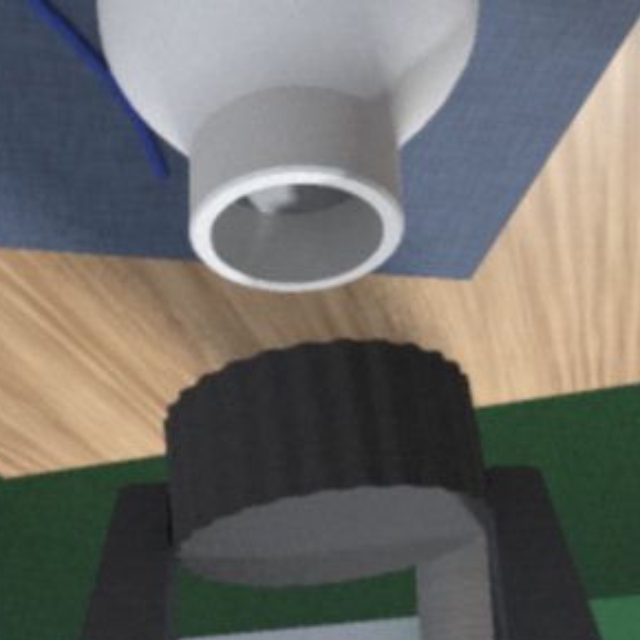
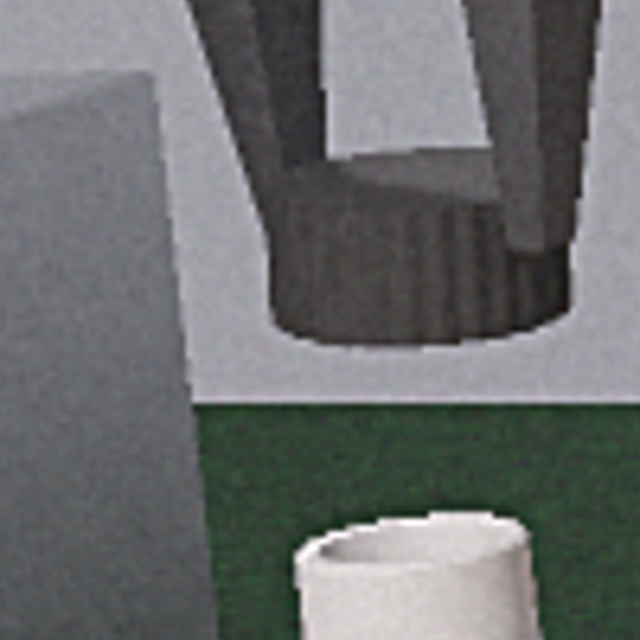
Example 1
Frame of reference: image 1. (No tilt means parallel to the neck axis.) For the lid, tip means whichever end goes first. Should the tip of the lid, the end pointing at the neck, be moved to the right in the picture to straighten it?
Yes

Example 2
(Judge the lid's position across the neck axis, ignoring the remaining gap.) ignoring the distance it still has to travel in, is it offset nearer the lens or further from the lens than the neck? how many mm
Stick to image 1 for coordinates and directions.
nearer the lens, 3.7 mm

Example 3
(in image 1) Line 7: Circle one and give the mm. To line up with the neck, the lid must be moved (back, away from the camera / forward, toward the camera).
Back, away from the camera, 3.7 mm

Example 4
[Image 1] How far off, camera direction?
3.7 mm too close to the camera.

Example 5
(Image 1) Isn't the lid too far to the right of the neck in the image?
Yes

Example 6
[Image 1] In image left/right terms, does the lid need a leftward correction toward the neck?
Yes
